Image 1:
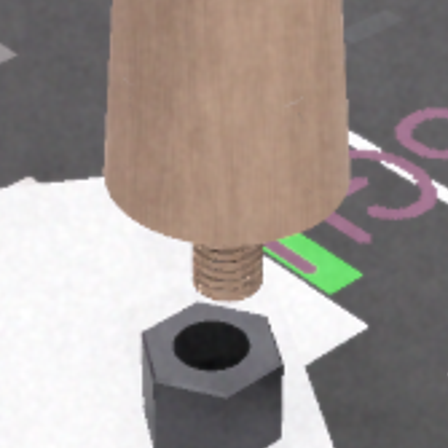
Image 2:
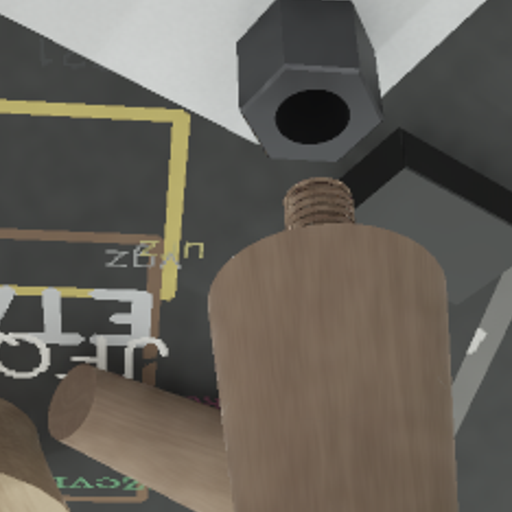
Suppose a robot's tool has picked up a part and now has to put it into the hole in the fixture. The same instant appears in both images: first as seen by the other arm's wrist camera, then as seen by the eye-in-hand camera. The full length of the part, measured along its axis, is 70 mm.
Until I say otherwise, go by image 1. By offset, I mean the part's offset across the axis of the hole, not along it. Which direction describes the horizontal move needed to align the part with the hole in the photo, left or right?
Left

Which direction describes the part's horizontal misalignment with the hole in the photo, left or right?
Right

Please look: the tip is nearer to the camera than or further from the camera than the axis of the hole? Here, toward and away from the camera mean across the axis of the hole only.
nearer

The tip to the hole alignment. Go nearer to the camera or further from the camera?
further
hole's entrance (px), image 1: (211, 345)
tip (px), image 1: (227, 281)
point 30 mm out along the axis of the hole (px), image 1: (210, 123)
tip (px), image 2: (318, 199)
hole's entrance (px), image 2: (312, 117)
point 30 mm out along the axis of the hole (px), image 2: (331, 325)
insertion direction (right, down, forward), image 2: [-0.04, -0.83, 0.55]
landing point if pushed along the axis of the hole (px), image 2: (312, 132)
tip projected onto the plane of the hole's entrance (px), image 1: (227, 354)
